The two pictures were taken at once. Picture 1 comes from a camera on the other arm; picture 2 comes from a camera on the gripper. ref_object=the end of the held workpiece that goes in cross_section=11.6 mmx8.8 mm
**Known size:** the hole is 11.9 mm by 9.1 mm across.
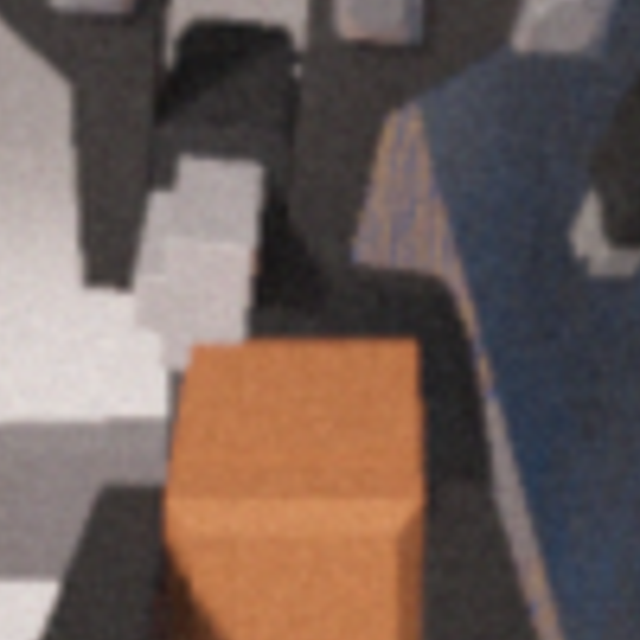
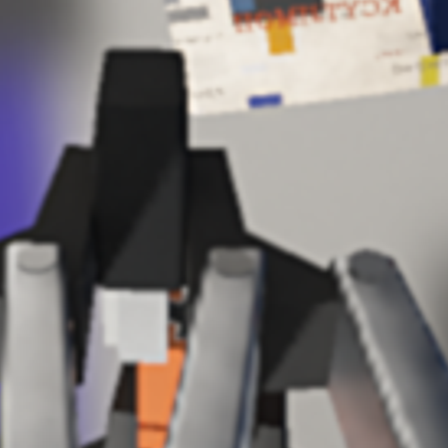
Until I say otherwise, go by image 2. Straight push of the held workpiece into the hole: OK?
Not yet. Roll the held workpiece 7° clockwise, as seen from its rear end. Shift the held workpiece 8.7 mm to the right and 9.0 mm further from the camera. Then slide it straight in.
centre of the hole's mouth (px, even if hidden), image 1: (304, 441)
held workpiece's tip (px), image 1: (204, 310)
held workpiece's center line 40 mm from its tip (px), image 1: (231, 103)
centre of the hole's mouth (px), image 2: (203, 315)
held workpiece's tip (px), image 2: (144, 335)
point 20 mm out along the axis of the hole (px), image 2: (209, 207)
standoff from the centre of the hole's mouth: 3.1 mm
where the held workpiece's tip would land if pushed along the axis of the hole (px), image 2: (144, 351)
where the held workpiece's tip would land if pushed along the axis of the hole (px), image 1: (201, 328)
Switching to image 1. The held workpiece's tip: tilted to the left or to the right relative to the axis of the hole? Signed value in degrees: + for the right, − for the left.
1
